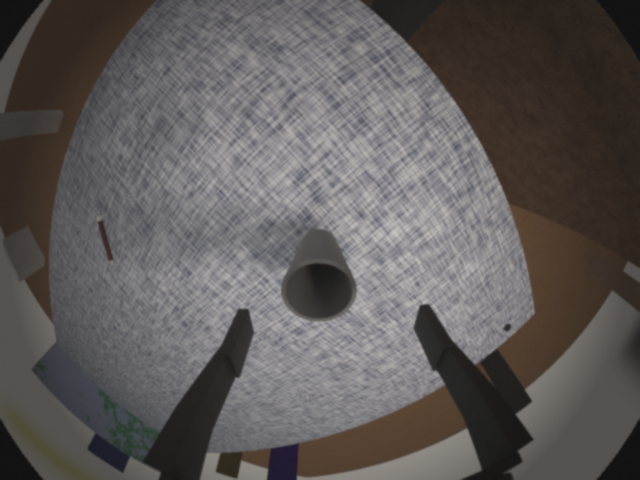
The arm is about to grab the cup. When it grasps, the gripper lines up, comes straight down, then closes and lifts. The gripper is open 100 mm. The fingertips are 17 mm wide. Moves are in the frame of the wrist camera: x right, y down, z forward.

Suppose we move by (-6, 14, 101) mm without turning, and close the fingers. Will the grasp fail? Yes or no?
Yes

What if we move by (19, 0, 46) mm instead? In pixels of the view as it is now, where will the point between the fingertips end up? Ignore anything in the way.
(355, 301)

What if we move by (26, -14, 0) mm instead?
(380, 298)

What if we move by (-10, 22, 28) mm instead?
(319, 336)

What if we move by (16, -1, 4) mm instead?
(361, 318)

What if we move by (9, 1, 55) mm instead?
(341, 299)

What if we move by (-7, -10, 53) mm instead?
(322, 288)

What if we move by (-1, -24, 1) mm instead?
(334, 282)
